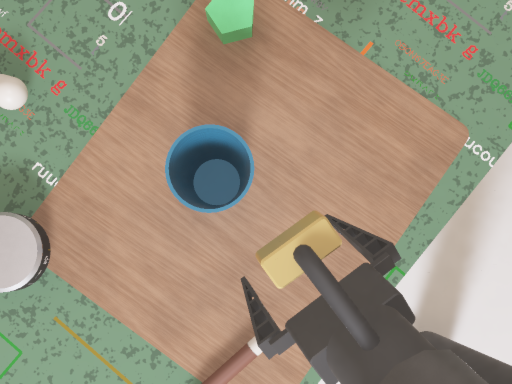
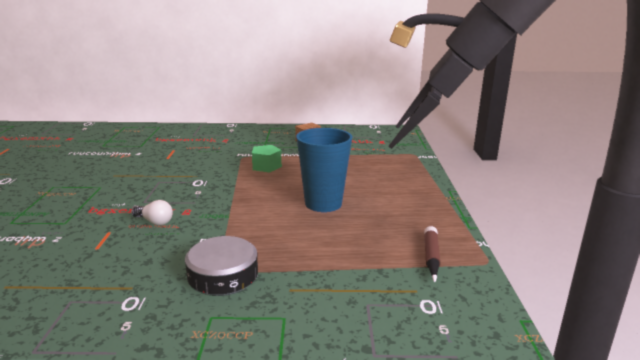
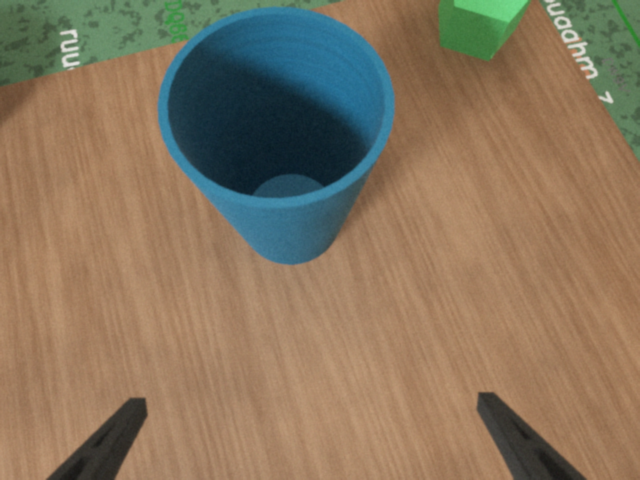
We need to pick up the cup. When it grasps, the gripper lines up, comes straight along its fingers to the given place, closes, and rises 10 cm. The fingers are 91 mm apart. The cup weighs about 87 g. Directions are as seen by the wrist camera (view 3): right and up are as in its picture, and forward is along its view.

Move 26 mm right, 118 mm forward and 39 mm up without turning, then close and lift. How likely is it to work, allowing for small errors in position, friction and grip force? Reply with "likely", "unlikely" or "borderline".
unlikely
